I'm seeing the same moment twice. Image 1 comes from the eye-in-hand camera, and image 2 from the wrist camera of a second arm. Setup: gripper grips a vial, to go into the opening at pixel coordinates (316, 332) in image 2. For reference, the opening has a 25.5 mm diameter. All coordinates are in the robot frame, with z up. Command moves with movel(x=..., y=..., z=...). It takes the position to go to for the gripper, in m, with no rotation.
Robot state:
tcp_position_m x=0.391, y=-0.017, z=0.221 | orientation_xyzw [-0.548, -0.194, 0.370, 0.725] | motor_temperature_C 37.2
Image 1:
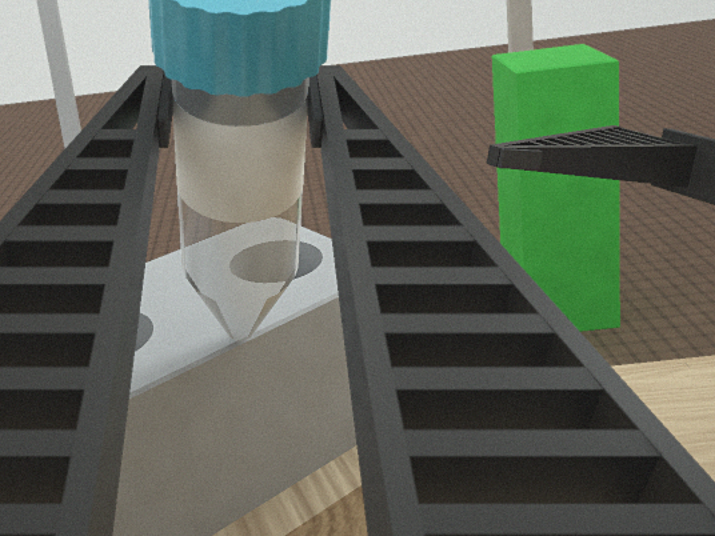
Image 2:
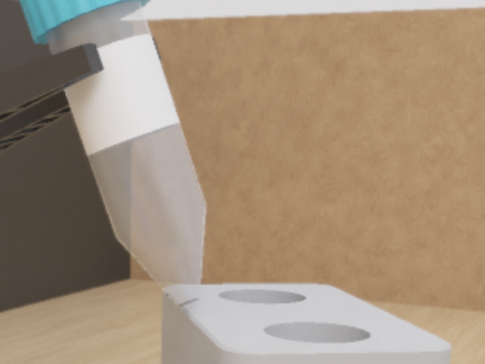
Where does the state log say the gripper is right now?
x=0.391, y=-0.017, z=0.221
